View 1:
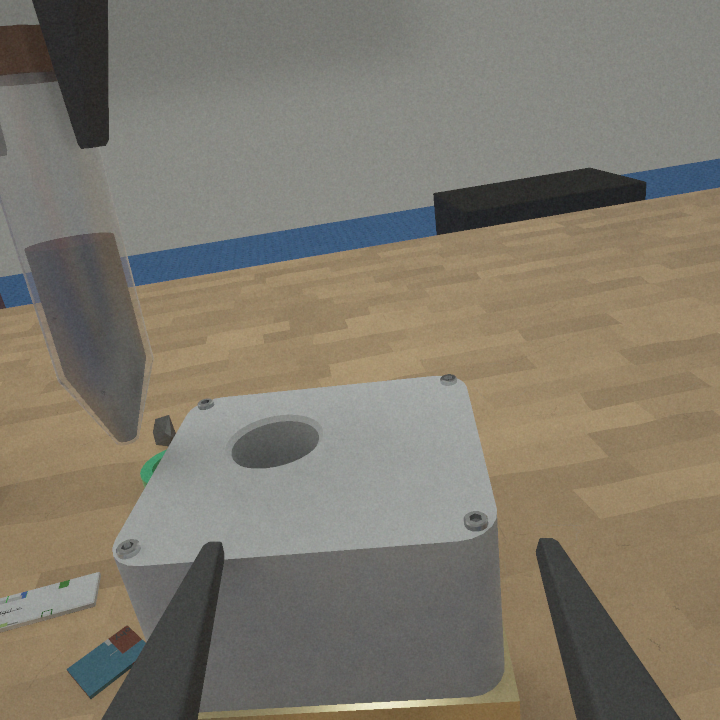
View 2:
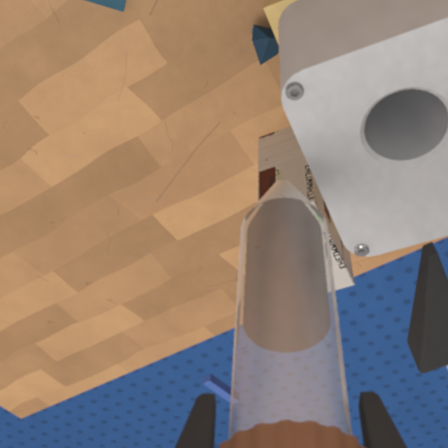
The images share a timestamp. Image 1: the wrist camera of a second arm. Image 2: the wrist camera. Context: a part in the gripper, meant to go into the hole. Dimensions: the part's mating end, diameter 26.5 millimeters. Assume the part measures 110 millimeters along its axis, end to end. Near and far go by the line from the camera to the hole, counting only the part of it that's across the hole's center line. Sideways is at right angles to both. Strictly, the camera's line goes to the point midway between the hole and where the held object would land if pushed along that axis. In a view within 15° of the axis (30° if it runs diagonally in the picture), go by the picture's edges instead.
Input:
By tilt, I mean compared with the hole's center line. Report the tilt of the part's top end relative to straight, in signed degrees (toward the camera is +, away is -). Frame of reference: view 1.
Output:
-3°

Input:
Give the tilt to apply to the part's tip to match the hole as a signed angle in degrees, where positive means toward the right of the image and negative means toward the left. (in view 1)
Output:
+2°

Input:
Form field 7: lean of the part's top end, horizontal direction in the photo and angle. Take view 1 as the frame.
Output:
Right, 2°
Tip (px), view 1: [127, 439]
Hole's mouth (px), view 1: [274, 439]
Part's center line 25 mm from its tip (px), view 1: [105, 363]
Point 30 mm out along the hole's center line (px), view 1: [254, 350]
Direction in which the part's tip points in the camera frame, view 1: [0.11, 0.92, 0.37]
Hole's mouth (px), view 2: [407, 128]
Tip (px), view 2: [282, 187]
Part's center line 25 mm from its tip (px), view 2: [284, 235]
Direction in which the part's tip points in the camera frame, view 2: [0.00, -0.61, 0.79]
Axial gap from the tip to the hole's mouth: 6.4 mm
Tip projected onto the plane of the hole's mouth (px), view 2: [282, 176]
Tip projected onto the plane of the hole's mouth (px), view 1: [133, 457]

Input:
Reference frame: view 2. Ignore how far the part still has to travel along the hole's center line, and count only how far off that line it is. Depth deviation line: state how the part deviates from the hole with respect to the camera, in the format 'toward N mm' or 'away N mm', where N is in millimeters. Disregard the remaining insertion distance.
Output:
away 10.1 mm
